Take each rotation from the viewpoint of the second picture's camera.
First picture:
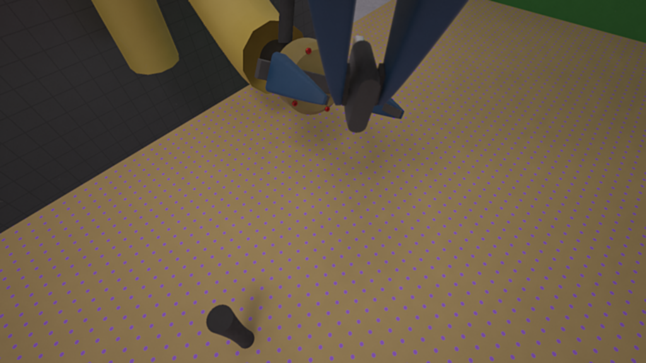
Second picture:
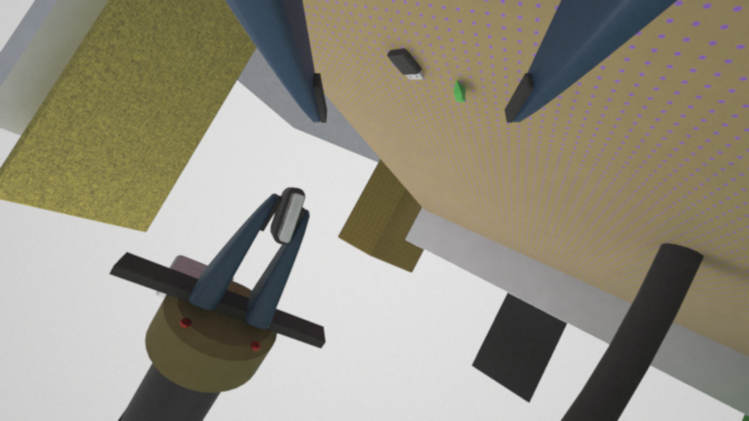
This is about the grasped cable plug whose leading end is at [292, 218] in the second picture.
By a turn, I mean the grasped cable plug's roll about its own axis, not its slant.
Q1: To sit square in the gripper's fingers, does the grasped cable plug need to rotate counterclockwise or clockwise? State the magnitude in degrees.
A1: 9.0° clockwise
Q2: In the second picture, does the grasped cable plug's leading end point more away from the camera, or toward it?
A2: Toward
